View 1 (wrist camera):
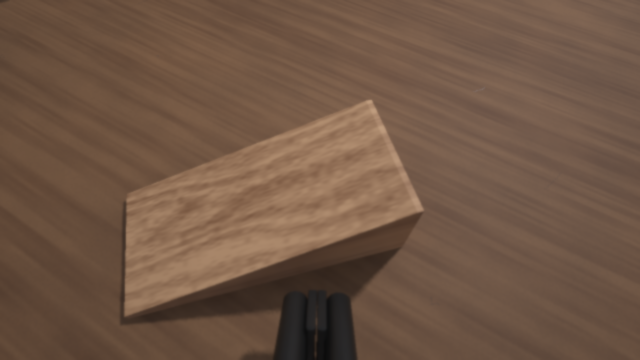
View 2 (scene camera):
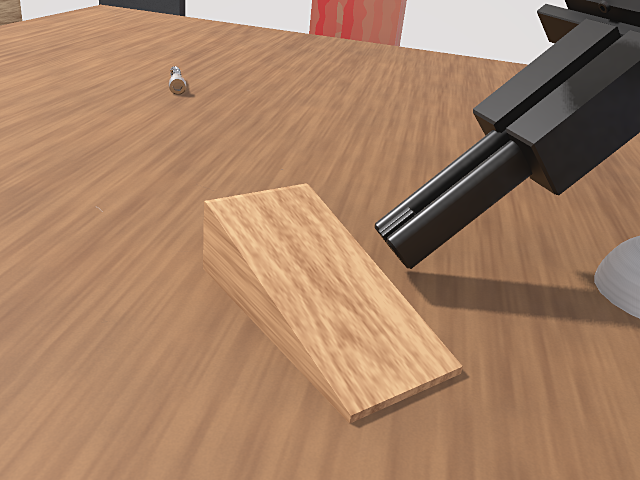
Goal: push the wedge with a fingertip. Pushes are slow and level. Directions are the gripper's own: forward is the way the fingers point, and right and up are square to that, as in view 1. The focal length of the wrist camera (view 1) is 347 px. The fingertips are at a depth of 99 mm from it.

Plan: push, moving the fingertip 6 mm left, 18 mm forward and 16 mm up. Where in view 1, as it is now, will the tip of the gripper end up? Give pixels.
[299, 235]

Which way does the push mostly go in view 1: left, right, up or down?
up

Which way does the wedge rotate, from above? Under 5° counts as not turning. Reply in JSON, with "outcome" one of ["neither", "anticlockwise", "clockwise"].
{"outcome": "neither"}
